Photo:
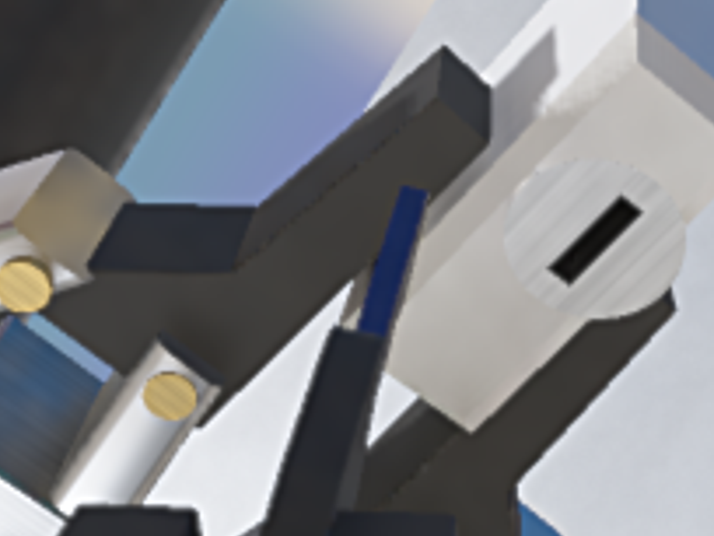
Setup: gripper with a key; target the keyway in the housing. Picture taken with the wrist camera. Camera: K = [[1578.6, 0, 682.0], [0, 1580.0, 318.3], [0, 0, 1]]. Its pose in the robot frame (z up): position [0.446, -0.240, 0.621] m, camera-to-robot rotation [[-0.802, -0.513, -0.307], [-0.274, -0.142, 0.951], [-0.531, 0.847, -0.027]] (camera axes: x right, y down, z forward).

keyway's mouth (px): [595, 240]
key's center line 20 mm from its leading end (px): [365, 369]
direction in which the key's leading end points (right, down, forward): [0.01, -0.55, 0.84]
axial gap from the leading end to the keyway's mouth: 6 mm
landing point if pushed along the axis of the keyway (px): [423, 180]

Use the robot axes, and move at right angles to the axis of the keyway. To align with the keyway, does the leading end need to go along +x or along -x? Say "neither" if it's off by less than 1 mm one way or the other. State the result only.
-x

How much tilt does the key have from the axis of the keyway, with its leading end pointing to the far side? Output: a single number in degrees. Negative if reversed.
-0.3

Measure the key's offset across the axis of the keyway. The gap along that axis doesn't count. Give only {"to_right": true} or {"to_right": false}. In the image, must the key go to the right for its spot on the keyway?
{"to_right": true}

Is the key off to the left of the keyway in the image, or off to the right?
It's off to the left.

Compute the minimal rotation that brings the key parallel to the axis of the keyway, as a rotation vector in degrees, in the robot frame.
[0, 0, 1]

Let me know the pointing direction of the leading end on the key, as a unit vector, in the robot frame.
[0.02, 0.87, -0.49]

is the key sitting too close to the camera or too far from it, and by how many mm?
too close to the camera, 2 mm

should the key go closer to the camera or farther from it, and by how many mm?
farther from the camera, 2 mm

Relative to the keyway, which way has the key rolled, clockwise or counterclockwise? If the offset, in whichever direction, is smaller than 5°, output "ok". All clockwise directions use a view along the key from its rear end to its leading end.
counterclockwise

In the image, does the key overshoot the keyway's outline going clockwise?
No.
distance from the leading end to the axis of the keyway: 15 mm
